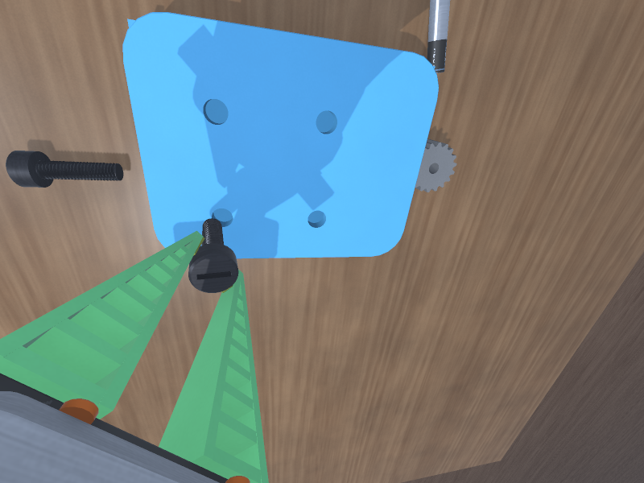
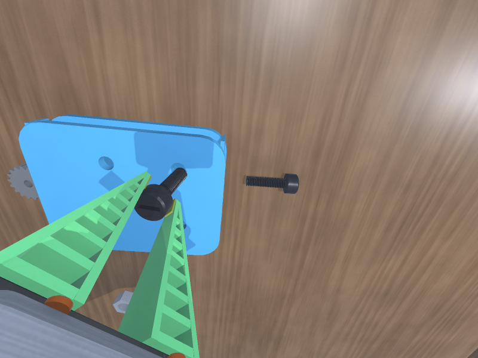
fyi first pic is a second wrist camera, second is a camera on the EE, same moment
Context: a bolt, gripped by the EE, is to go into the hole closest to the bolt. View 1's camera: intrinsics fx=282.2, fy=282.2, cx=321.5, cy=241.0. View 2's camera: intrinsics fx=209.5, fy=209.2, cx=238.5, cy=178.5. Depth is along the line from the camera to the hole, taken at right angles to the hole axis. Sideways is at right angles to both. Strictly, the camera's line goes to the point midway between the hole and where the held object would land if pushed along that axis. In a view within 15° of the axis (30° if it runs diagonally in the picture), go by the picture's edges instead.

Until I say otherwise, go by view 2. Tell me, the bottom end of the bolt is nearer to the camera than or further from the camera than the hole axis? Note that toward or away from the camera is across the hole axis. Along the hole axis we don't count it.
Nearer
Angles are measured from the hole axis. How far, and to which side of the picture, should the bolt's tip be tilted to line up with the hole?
7.6° to the left
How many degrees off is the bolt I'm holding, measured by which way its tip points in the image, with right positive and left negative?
7.6°
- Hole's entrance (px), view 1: [222, 217]
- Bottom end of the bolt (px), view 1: [212, 226]
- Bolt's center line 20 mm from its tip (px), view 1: [212, 243]
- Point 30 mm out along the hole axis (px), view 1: [215, 242]
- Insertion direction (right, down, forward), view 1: [-0.20, -0.46, 0.87]
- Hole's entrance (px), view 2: [178, 169]
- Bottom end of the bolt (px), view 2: [181, 173]
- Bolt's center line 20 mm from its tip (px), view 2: [169, 185]
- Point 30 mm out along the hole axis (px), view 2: [167, 187]
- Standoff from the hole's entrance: 9.1 mm
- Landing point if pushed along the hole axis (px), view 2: [183, 168]
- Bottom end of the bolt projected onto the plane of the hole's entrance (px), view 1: [214, 219]
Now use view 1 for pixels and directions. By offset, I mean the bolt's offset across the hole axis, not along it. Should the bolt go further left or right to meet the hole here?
right
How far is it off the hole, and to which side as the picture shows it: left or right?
3.8 mm to the left
